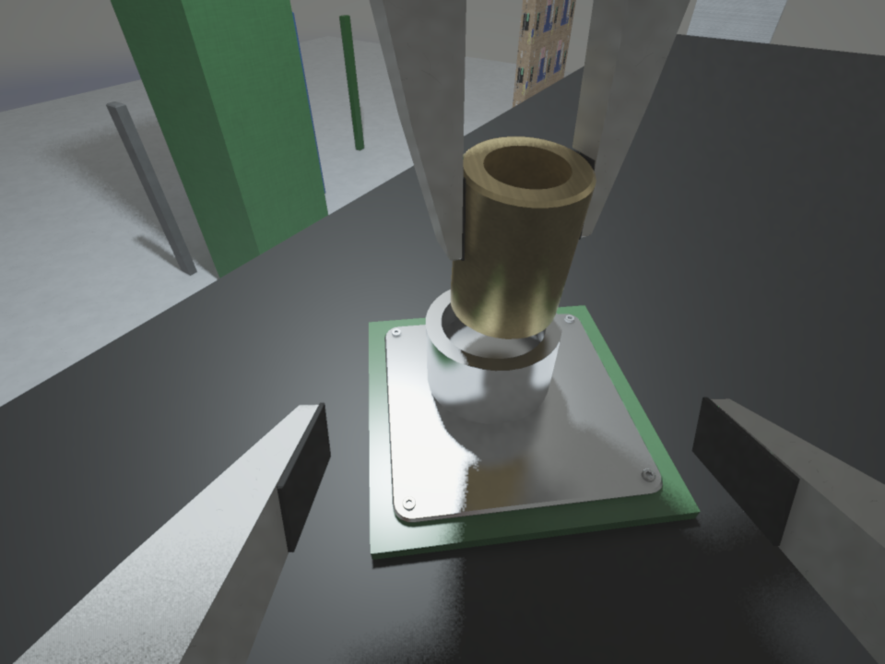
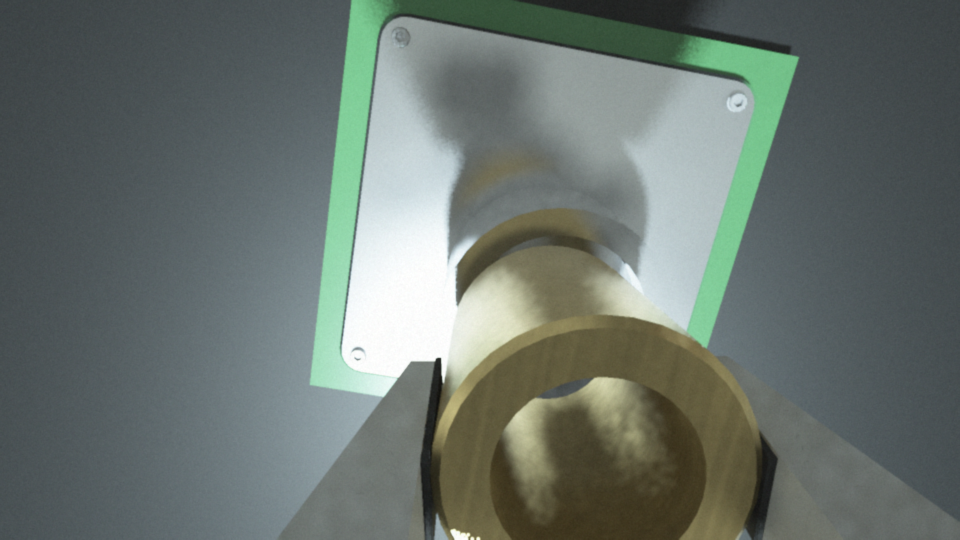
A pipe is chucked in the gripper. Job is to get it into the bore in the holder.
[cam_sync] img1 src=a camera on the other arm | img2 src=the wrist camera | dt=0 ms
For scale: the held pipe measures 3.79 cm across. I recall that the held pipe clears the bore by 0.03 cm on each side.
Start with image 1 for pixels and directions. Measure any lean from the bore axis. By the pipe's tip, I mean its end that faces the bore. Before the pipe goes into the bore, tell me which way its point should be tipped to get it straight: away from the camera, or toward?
Toward
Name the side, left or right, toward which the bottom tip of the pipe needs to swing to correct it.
right
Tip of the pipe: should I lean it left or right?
Right.
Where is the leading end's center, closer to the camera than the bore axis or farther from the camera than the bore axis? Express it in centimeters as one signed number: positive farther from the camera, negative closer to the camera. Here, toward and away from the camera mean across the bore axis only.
0.1
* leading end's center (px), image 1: [503, 299]
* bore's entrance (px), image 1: [493, 321]
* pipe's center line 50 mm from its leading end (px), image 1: [527, 166]
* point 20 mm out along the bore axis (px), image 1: [497, 276]
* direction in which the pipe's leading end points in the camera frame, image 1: [-0.04, 0.67, 0.74]
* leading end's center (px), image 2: [547, 340]
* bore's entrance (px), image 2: [556, 323]
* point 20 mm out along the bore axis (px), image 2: [570, 365]
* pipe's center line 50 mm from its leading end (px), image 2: [597, 478]
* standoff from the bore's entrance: 1.0 cm
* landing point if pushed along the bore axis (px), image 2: [542, 322]
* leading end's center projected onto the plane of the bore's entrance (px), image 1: [500, 320]
